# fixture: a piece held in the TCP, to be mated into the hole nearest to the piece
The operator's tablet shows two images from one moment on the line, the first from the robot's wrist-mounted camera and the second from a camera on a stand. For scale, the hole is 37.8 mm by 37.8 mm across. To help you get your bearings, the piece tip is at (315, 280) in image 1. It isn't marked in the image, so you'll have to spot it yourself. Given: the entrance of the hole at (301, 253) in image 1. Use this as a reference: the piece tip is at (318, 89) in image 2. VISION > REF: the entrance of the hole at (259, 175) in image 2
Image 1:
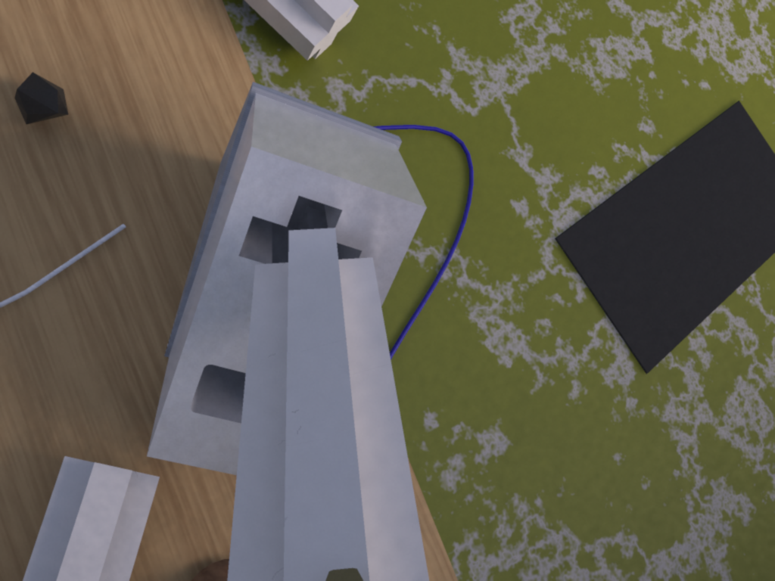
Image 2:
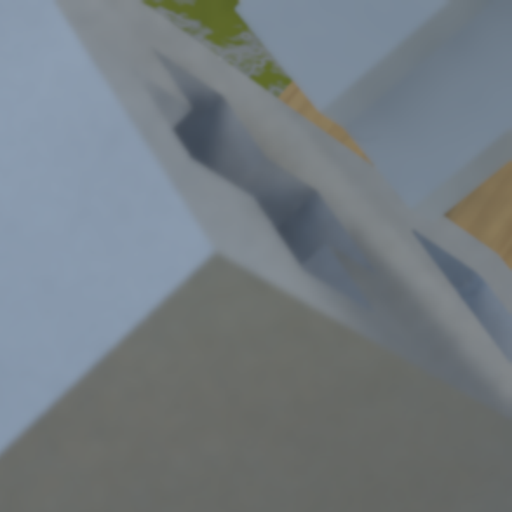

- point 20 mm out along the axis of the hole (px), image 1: (303, 281)
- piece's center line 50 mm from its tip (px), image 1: (320, 379)
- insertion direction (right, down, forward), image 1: [-0.14, -0.47, 0.87]
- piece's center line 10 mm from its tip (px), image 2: (389, 27)
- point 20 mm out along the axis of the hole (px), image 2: (396, 46)
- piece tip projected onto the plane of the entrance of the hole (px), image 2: (251, 152)
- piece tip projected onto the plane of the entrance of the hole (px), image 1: (314, 266)

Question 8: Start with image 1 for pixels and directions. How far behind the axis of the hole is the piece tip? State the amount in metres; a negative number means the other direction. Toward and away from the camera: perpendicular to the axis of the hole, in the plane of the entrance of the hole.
+0.005

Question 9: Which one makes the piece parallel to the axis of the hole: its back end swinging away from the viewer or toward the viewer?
toward

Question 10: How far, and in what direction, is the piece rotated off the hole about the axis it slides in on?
23.6 degrees counterclockwise

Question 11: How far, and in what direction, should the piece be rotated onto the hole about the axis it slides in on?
23.6 degrees clockwise

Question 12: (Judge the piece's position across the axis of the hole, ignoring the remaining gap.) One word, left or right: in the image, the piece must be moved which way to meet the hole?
left

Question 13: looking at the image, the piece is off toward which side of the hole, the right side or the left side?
the right side

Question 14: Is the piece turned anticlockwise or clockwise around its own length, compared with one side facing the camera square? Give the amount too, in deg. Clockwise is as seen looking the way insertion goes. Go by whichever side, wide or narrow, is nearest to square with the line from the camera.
anticlockwise, 1.3°
